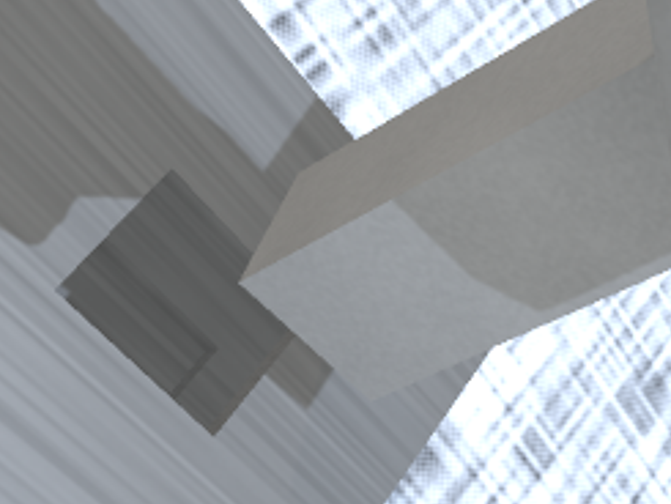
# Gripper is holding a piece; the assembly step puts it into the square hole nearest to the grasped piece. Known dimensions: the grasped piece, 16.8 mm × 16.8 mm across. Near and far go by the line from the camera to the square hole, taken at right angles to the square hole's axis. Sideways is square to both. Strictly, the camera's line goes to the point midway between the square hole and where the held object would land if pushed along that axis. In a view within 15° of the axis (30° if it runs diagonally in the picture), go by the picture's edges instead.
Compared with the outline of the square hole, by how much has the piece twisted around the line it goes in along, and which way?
Anticlockwise, 5.6°.
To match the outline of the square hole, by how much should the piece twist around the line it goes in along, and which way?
Clockwise, 5.6°.
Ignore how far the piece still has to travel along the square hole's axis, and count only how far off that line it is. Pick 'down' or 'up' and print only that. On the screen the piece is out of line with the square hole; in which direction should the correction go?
up
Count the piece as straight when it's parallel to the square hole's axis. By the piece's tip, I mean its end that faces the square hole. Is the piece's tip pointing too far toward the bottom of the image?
Yes
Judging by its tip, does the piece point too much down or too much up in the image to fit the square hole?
down
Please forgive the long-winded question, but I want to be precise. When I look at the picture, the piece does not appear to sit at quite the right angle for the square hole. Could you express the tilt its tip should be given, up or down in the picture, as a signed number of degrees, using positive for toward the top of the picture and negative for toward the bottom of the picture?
+4.8°
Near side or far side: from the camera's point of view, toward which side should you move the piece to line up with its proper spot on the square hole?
Near side
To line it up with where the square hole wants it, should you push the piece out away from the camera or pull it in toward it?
Pull in
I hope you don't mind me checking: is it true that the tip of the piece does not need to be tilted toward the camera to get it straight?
Yes
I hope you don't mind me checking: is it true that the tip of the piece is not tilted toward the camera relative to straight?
No
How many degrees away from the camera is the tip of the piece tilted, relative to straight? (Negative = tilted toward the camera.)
-10.0°
